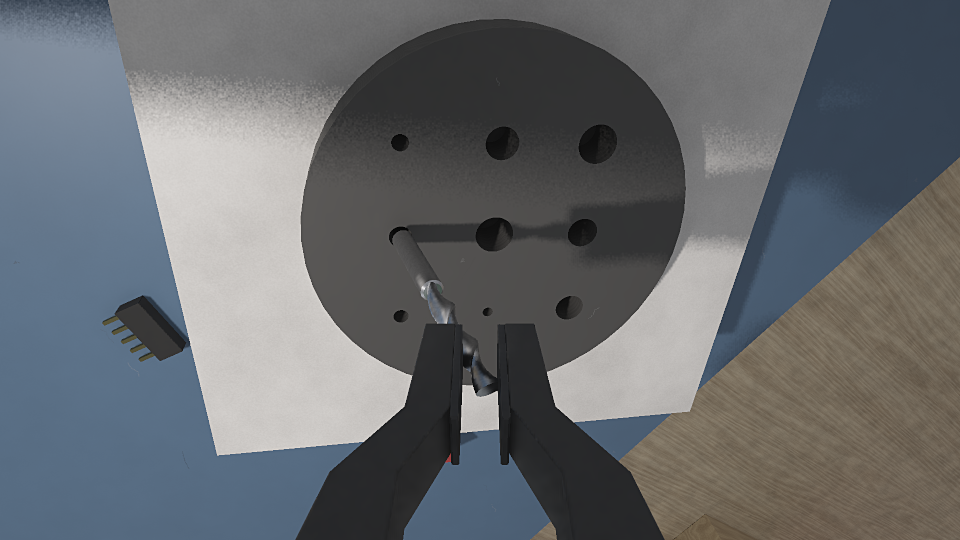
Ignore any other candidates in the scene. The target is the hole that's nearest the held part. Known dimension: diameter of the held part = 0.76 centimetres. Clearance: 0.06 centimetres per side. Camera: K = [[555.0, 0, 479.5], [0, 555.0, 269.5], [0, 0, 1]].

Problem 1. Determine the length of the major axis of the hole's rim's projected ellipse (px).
23 px

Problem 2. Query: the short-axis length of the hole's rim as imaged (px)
21 px

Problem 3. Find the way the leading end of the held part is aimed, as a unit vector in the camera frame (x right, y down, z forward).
[-0.36, -0.47, 0.80]

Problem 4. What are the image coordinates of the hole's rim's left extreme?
(388, 238)

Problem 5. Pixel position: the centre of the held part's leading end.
(401, 238)

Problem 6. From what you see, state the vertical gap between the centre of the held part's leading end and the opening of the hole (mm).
4.1 mm

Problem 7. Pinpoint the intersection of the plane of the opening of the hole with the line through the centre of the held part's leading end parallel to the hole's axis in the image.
(401, 233)

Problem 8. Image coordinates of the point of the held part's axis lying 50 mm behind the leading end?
(443, 310)

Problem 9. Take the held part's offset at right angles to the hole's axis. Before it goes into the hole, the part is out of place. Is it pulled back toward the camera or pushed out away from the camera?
Pulled back

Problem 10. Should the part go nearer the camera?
No
